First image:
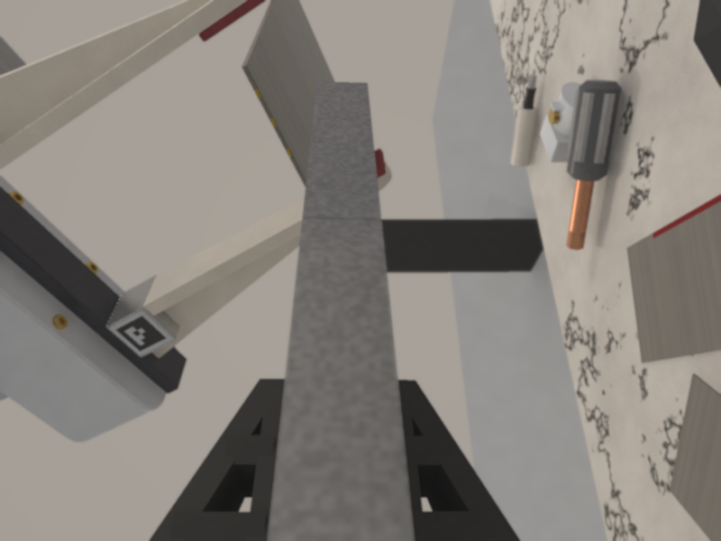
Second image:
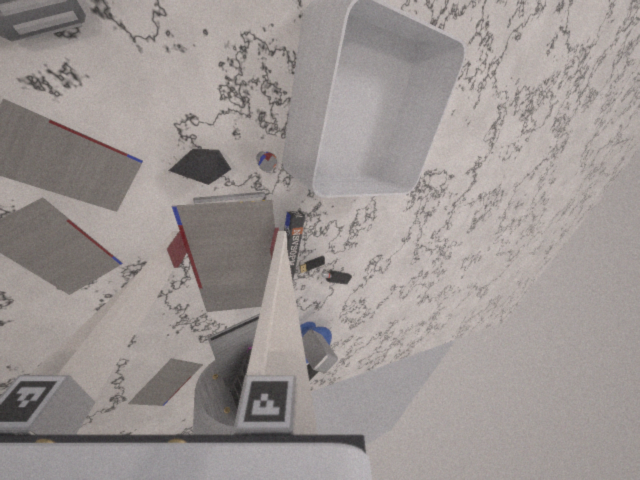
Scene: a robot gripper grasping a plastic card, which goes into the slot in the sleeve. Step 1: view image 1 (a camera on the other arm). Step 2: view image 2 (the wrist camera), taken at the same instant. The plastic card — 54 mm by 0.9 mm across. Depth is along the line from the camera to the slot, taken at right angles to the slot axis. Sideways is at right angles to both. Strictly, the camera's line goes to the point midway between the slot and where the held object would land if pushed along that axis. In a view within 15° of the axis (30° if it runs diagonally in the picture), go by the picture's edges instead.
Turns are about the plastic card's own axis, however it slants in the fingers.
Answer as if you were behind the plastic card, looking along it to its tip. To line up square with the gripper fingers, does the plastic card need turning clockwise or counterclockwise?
Clockwise
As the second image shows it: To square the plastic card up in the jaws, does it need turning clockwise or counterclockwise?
Clockwise
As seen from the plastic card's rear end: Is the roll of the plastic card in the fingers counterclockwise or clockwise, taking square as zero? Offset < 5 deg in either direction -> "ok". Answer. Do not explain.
Counterclockwise
